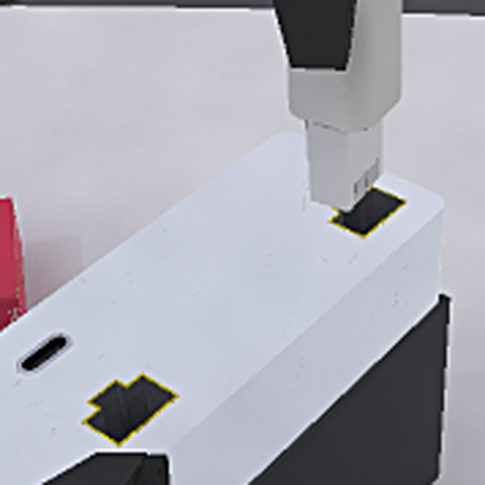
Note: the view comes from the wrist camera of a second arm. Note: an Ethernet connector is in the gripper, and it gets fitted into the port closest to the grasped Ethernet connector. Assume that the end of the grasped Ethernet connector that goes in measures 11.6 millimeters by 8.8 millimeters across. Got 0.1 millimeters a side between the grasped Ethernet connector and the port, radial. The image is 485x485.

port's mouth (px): [368, 211]
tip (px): [347, 187]
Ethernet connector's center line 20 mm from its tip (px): [344, 75]
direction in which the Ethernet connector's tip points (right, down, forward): [0.00, 0.81, 0.59]
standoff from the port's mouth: 15.0 mm
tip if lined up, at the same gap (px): [368, 138]
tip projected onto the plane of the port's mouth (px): [348, 262]
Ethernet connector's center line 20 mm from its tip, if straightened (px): [346, 76]
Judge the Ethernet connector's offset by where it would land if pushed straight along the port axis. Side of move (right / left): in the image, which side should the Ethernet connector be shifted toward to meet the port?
Right
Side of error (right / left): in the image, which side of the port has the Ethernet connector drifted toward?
Left
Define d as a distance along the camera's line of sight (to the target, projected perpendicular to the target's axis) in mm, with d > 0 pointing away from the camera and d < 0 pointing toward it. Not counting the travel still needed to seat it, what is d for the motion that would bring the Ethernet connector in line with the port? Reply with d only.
13.4
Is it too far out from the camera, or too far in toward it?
Too far in toward the camera, 13.4 mm.
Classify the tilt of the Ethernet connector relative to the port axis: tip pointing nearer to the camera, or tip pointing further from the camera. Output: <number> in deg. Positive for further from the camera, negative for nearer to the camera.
-2
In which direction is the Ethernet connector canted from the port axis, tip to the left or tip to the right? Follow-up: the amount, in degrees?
right, 1 deg
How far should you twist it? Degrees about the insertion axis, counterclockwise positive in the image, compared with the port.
-9
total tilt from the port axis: 2 deg
